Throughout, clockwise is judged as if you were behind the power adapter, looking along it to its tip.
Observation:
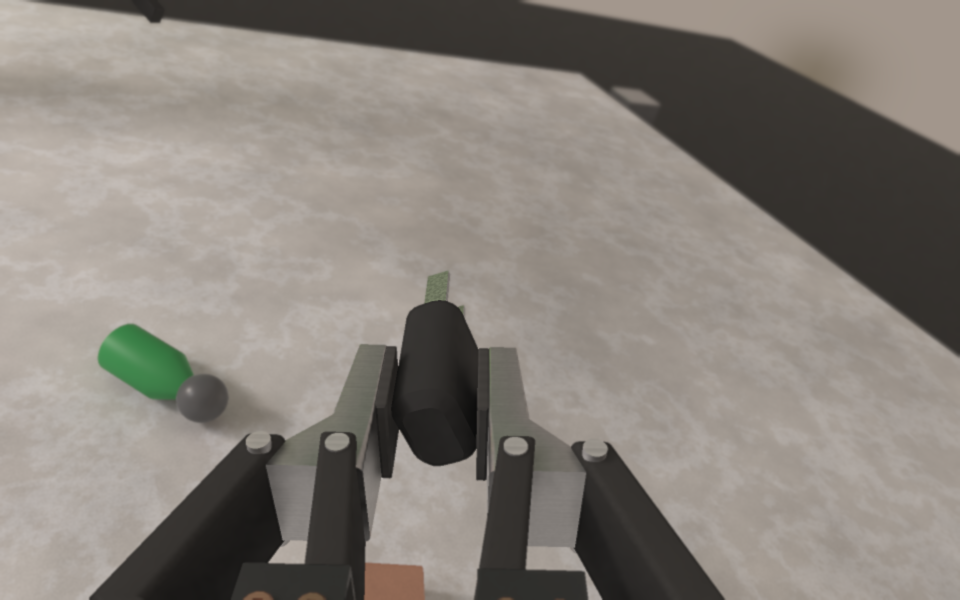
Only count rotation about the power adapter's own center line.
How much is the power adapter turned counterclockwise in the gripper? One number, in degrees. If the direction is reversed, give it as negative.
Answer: 20
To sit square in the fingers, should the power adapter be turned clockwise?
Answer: yes
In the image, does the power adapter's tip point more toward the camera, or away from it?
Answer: away
